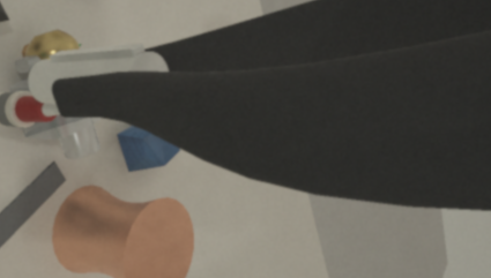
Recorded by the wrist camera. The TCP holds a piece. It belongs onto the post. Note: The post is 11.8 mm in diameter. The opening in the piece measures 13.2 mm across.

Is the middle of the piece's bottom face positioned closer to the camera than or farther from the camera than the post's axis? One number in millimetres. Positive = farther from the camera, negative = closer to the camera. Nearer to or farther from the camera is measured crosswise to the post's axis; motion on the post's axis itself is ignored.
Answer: -10
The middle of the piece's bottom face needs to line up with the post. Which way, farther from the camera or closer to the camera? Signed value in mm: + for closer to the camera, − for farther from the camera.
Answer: -10
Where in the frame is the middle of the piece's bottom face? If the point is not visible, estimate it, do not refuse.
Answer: (46, 81)
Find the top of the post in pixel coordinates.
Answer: (64, 109)
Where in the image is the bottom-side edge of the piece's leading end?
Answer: (47, 103)
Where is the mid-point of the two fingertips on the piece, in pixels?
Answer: (85, 85)
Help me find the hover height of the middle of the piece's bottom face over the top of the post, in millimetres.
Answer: 2 mm
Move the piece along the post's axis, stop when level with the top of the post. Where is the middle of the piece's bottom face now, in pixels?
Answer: (42, 81)
